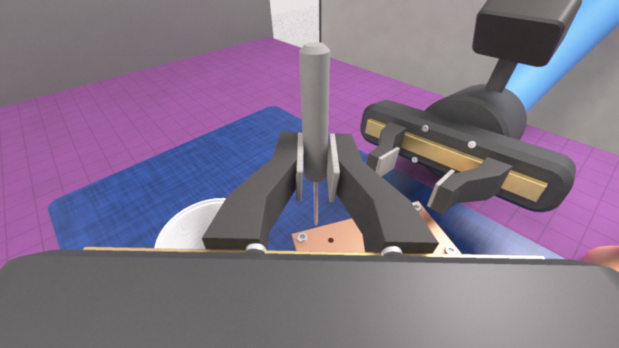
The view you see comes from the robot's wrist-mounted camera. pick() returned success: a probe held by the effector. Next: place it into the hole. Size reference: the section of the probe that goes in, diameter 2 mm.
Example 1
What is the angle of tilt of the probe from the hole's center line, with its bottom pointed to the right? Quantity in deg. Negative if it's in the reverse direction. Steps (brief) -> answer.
Bottom at [316, 225]
50 mm back along its center line: [315, 145]
If it were straight, that would be at [314, 150]
The difference has a component of 0.2 px to the right
At about 2.38 px/mm, that's 0.2 / 2.38 = 0.1 mm
Its top leans asin(0.1 / 50) = 0° that way
Answer: 0
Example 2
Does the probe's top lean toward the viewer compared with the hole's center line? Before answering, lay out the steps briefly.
Bottom at [316, 225]
50 mm back along its center line: [315, 145]
If it were straight, that would be at [314, 150]
The difference has a component of 5.1 px away from the viewer
At about 1.41 px/mm, that's 5.1 / 1.41 = 3.6 mm
Its top leans asin(3.6 / 50) = 4° that way, so its bottom points toward the viewer
Answer: No
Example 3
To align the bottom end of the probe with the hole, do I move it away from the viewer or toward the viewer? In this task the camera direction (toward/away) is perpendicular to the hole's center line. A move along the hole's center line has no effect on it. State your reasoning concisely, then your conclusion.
Bottom at [316, 225], hole at [330, 240]
Gap along the axis ≈ 20.0 mm
Pushed straight in, it lands at [316, 247]
Its miss has a component of 7.1 px toward the viewer
Scale that way ≈ 1.45 px/mm
Offset = 7.1 / 1.45 = 4.9 mm
Answer: Away
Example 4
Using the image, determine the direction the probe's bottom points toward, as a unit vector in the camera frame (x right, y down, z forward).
[0.02, 0.79, 0.61]
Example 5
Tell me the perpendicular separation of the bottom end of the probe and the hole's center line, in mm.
9.7 mm
